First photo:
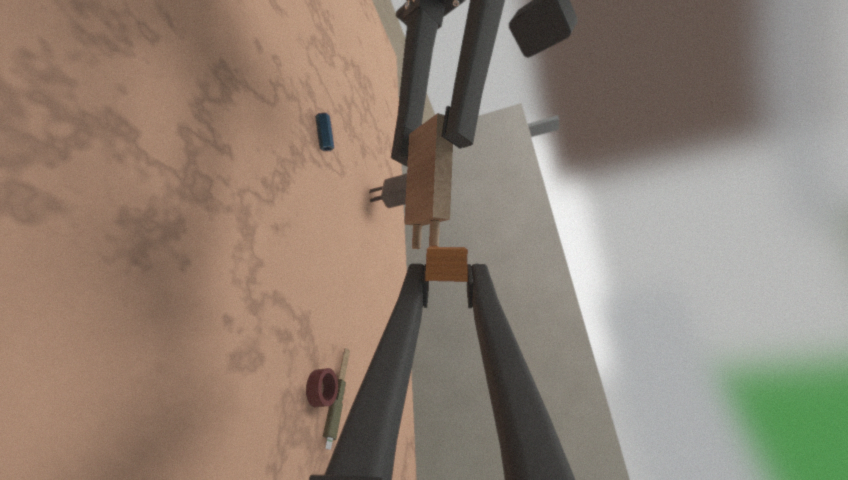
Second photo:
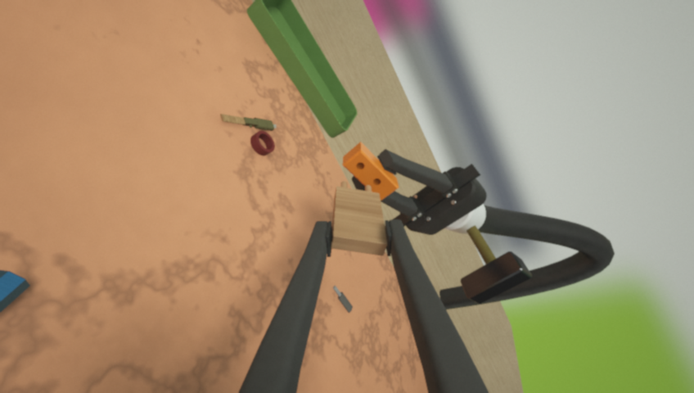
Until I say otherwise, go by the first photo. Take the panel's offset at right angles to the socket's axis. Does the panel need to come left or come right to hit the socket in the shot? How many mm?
Right, 13.6 mm
